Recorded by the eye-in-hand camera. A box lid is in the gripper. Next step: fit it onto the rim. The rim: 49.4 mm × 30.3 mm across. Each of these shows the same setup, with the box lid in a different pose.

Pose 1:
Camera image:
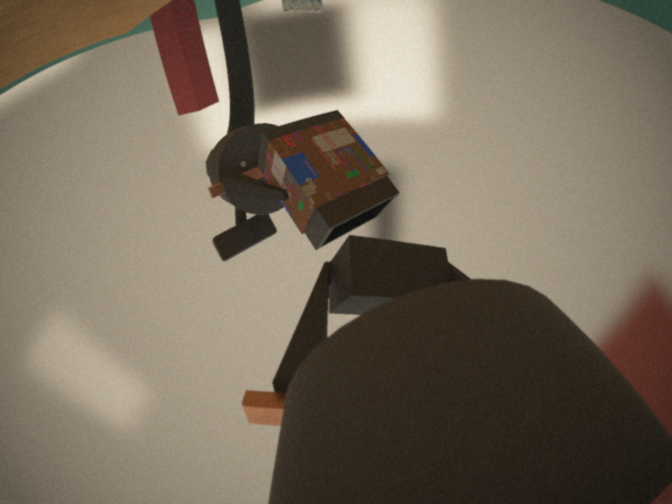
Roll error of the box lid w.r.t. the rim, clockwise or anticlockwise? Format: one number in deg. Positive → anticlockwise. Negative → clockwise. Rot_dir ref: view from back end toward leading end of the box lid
-1
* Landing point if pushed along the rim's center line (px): [361, 218]
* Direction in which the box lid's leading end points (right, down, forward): [-0.01, -0.92, 0.40]

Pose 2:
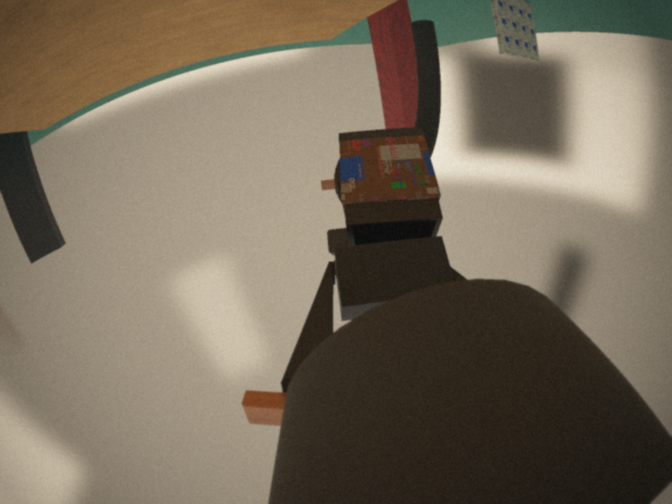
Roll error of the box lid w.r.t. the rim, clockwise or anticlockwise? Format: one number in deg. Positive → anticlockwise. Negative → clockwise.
-7
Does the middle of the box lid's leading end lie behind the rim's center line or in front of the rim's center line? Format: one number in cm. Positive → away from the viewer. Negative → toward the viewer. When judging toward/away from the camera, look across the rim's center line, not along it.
0.52
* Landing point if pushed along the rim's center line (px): [383, 240]
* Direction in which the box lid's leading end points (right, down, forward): [-0.11, -0.91, 0.39]

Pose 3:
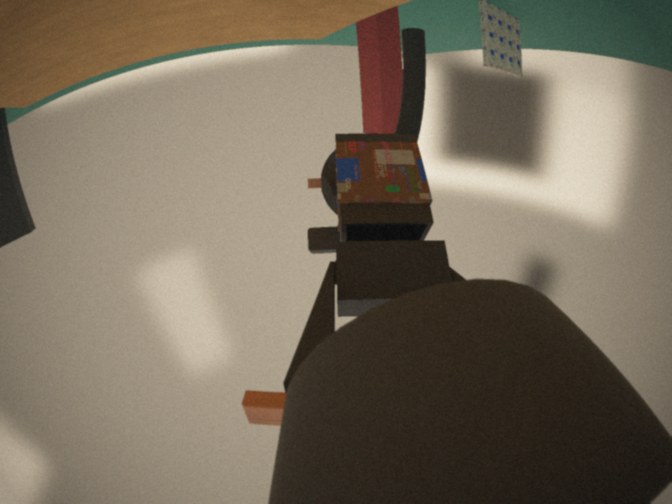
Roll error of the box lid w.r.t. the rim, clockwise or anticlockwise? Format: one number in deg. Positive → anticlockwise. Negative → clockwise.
0
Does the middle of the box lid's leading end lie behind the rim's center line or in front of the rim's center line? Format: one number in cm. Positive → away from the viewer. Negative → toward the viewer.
0.00
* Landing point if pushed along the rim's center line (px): [384, 236]
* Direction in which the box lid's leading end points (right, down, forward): [-0.01, -0.92, 0.40]
